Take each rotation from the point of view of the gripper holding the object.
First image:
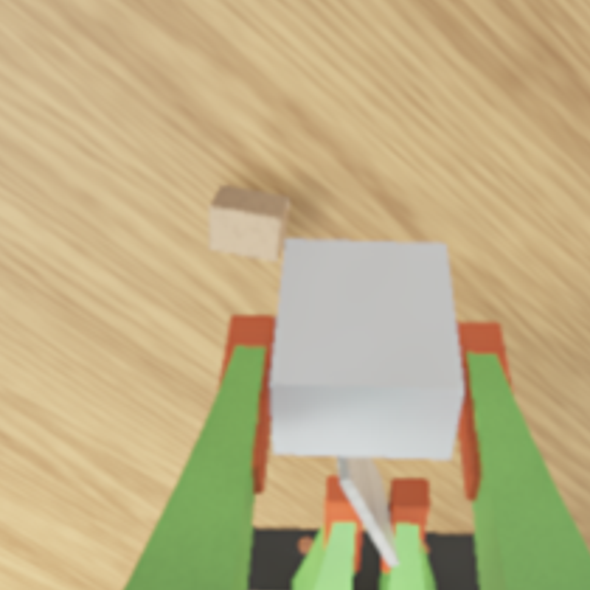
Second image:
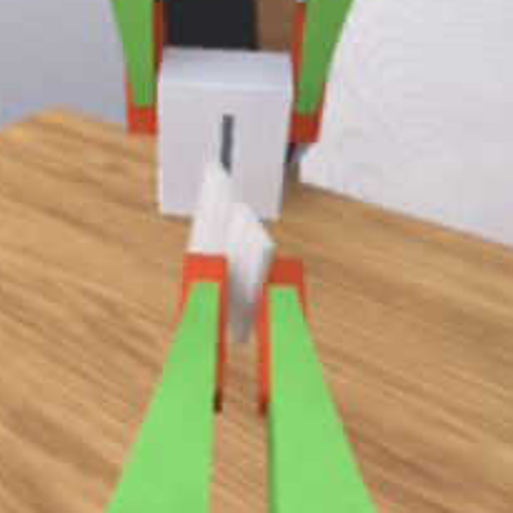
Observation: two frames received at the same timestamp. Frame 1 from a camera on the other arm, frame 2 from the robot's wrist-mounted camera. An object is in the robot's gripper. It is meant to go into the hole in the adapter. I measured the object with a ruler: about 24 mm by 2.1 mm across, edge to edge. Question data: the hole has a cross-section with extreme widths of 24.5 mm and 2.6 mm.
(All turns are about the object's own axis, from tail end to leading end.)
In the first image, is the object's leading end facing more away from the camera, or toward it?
Toward

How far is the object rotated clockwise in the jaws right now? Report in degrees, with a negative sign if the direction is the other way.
8
